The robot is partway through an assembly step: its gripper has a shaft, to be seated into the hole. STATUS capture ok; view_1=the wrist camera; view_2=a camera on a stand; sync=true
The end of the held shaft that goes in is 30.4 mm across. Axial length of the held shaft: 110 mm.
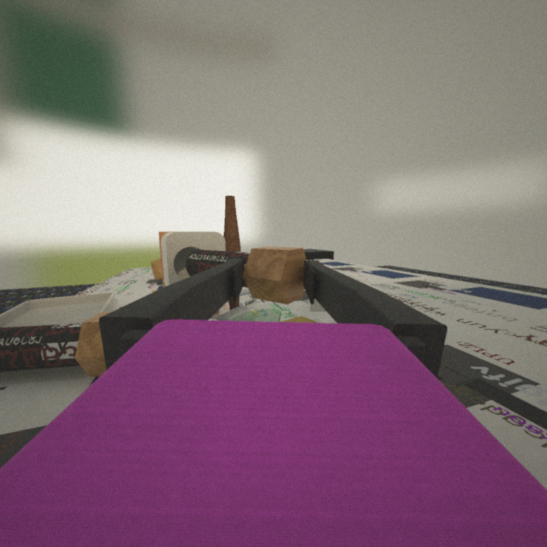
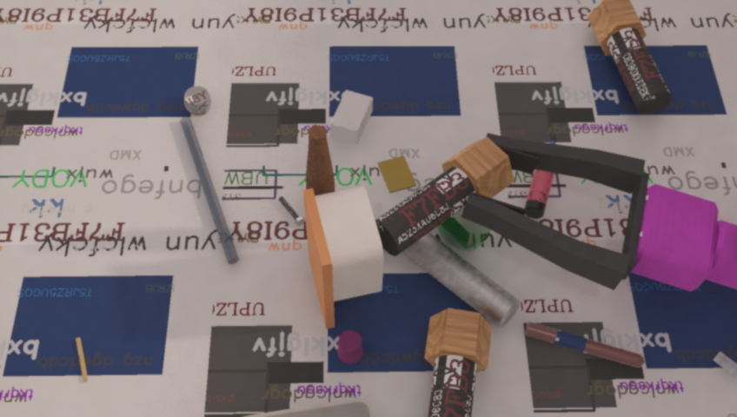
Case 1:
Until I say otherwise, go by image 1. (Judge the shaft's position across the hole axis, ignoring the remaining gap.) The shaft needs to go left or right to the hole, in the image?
Left

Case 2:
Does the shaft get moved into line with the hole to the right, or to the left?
left

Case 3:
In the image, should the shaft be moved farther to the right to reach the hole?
No

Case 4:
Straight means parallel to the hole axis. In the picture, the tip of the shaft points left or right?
left

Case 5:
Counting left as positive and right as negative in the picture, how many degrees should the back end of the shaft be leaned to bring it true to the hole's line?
25.7°

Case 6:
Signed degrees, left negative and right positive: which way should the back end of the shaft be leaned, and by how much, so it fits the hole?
-25.7°
